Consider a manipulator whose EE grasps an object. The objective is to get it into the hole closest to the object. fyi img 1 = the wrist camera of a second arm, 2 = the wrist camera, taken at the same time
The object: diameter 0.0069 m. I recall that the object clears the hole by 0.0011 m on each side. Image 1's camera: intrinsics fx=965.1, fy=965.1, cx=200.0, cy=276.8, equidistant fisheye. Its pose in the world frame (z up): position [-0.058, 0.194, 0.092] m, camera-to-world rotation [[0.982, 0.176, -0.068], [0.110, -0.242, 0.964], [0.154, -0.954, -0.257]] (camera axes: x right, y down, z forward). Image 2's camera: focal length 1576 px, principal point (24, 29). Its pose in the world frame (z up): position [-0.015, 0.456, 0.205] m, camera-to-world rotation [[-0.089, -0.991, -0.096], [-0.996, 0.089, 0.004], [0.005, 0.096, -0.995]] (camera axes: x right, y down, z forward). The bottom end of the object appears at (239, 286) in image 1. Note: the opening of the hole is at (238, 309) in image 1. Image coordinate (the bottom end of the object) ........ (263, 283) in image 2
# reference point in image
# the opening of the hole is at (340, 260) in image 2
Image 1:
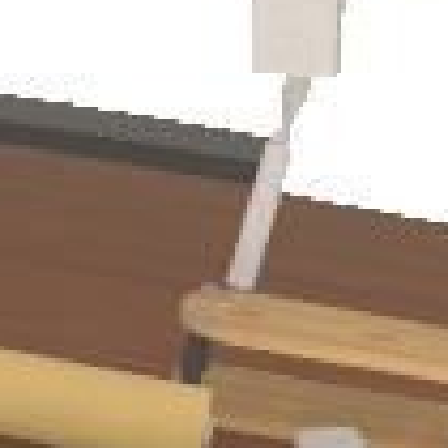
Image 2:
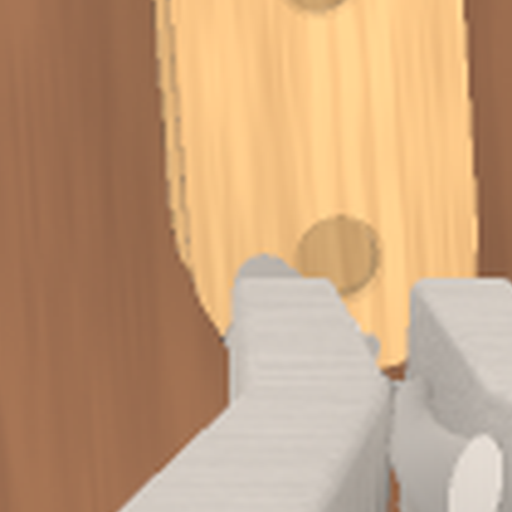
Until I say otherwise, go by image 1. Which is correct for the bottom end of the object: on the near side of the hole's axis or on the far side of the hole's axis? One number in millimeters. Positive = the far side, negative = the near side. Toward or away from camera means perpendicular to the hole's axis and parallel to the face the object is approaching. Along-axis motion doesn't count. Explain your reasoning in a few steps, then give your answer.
Image 1: leading end at (239, 286), hole at (238, 309)
Image 2: leading end at (263, 283), hole at (340, 260)
Let g be the gap along the axis, d the offset away from image 1's camera, and s the offset to the right in image 1
s ≈ -0.8 mm
In image 1 it looks 5.9 mm out along the axis: 0.96 g + 0.28 d = 5.9
In image 2 it looks -8.4 mm across the axis (right is positive): -0.83 d + 0.56 s = -8.4
Solving: g = 3.4 mm, d = 9.6 mm
Answer: +9.6
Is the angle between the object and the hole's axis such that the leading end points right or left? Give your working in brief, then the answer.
Leading end at (239, 286)
50 mm back along its center line: (294, 96)
If it were straight, that would be at (272, 91)
The difference has a component of 22.4 px right
At about 4.09 px/mm, that's 22.4 / 4.09 = 5.5 mm
Its back end leans asin(5.5 / 50) = 6° that way, so its leading end points left
Answer: left
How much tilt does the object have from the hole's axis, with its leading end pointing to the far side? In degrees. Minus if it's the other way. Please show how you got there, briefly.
If it were straight, the object would be seen about 75° from end-on
It's seen about 75° from end-on
Its back end leans 75 - 75 = 0°
Answer: 0
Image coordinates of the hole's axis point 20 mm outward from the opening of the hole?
(252, 230)
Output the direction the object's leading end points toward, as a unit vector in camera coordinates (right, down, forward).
[-0.26, 0.93, 0.27]
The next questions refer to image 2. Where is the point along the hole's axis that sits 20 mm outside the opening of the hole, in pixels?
(379, 306)
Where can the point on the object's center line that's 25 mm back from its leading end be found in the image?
(302, 321)
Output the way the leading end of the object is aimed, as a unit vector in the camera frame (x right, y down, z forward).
[0.00, 0.01, 1.00]
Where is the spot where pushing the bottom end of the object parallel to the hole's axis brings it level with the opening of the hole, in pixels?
(259, 276)
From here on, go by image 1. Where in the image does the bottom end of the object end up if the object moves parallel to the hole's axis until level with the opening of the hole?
(237, 298)
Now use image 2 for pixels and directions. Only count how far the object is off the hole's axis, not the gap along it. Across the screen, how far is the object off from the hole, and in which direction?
9.4 mm to the left
